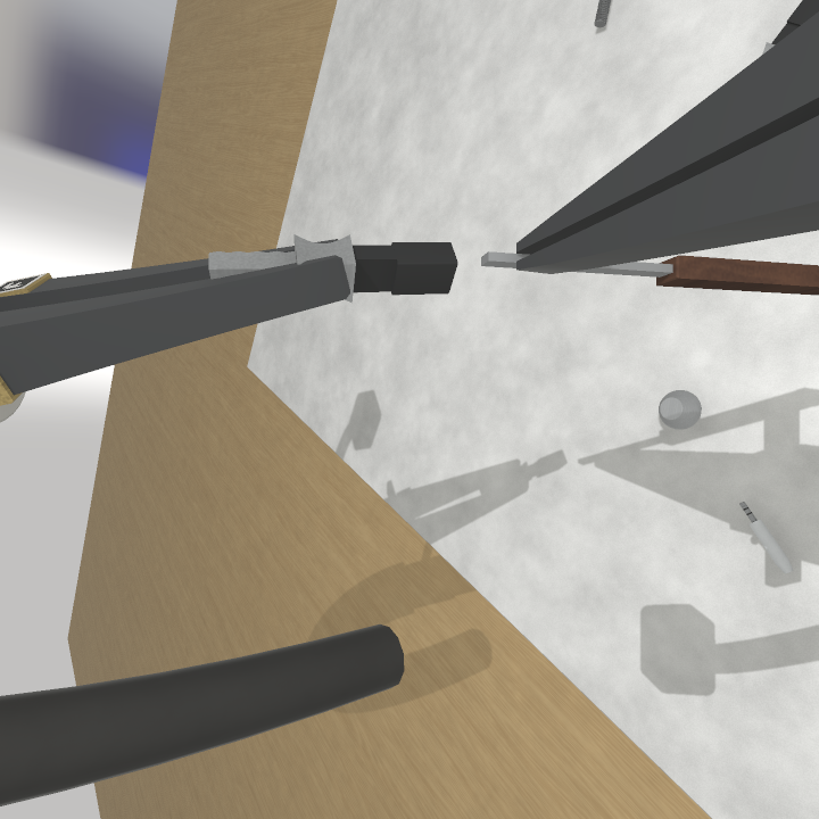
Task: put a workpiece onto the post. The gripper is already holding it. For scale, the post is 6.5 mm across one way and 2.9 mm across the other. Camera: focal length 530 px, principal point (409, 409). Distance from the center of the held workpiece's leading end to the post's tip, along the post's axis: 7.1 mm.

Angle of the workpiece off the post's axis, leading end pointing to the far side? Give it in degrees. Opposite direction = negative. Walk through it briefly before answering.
If it were straight, the workpiece would be seen about 74° from end-on
It's seen about 71° from end-on
Its tail end leans 74 - 71 = 3° to the near side, so its leading end points to the far side
Answer: 3

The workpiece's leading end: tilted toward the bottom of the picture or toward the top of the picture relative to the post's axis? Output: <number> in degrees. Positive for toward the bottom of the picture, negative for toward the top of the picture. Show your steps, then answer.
Leading end at (450, 268)
50 mm back along its center line: (304, 269)
If it were straight, that would be at (304, 259)
The difference has a component of 10.3 px toward the bottom of the picture
At about 3.16 px/mm, that's 10.3 / 3.16 = 3.3 mm
Its tail end leans asin(3.3 / 50) = 4° that way, so its leading end points toward the top of the picture
Answer: -4

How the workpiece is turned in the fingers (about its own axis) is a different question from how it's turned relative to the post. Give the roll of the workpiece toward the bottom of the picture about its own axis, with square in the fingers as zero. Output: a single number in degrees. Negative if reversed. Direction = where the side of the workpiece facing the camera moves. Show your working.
Across its leading end, its midline runs from (445, 283) to (454, 251)
Square in the fingers, that would run from (447, 288) to (452, 247)
So it's rolled about 24° toward the bottom of the picture
Answer: 24

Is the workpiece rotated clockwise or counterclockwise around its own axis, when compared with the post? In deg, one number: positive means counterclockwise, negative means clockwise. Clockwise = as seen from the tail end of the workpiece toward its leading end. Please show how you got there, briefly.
Across its leading end, its midline runs from (445, 283) to (454, 251)
Matched to the post, that would run from (443, 273) to (456, 262)
So it's rolled about 34° counterclockwise
Answer: 34

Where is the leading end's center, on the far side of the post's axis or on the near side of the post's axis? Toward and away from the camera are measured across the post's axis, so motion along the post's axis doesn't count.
Far side
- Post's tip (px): (484, 259)
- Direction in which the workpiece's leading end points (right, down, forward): [0.97, -0.07, 0.24]
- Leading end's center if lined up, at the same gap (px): (463, 257)
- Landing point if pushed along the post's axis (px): (469, 269)
